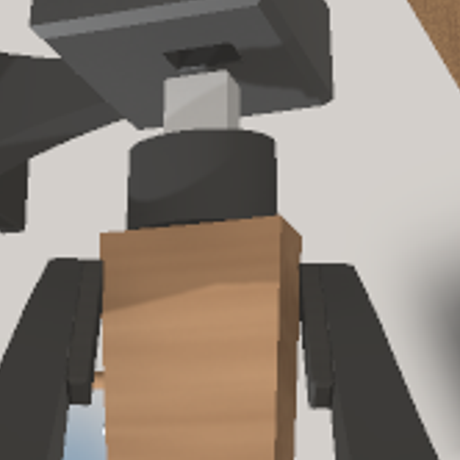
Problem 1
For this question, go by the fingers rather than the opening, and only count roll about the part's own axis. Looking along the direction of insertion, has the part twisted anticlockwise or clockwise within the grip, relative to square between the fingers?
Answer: anticlockwise
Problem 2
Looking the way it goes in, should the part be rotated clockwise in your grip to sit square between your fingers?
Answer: Yes
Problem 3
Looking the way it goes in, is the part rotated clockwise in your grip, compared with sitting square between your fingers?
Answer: No
